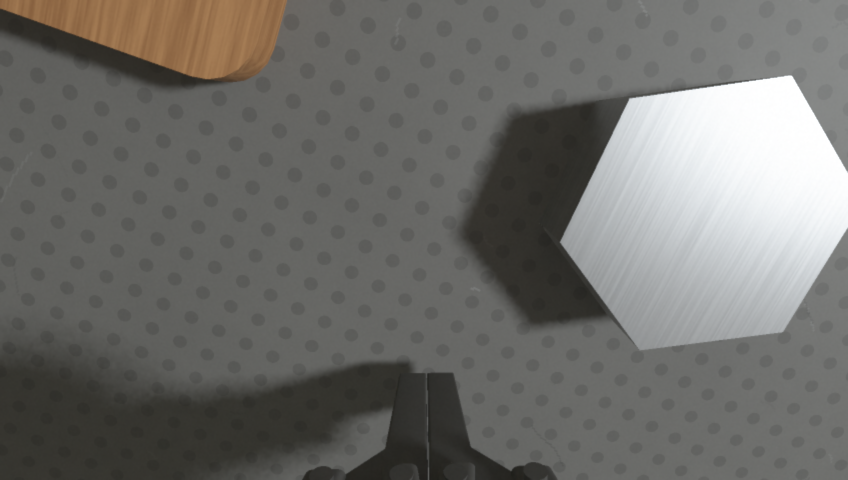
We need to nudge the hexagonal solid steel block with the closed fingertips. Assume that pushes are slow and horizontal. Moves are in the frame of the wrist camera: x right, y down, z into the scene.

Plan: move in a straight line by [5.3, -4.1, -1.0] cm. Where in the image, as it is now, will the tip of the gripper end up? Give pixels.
[643, 238]

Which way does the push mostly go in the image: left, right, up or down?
right

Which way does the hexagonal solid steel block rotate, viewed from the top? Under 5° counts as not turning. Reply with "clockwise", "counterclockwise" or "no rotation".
no rotation

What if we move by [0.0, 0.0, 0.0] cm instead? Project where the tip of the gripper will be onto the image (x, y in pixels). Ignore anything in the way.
[426, 394]
